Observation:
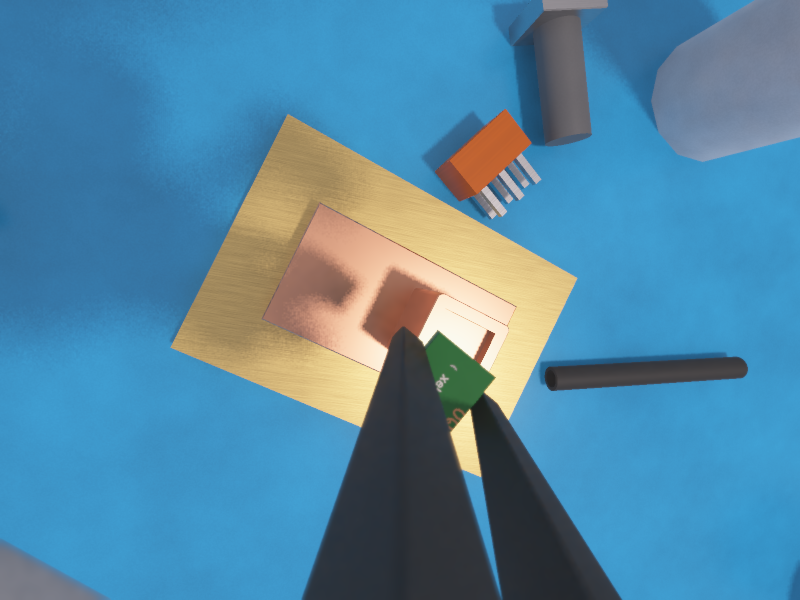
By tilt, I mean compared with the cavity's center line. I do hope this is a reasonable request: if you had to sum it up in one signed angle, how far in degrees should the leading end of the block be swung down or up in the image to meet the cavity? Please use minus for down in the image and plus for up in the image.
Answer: +7°
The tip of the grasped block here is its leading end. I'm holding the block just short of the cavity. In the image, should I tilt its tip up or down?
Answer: Up
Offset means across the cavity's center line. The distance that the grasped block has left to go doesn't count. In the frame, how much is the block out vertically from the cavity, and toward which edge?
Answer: 1.5 mm, toward the top edge
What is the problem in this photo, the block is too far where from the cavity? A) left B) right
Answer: A
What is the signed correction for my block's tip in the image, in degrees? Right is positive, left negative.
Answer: -15°
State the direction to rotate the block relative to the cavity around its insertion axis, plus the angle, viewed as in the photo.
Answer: counterclockwise, 13°
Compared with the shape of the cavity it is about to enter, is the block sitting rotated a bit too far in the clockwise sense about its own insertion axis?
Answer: Yes
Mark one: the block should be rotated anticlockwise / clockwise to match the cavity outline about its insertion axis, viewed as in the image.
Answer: anticlockwise
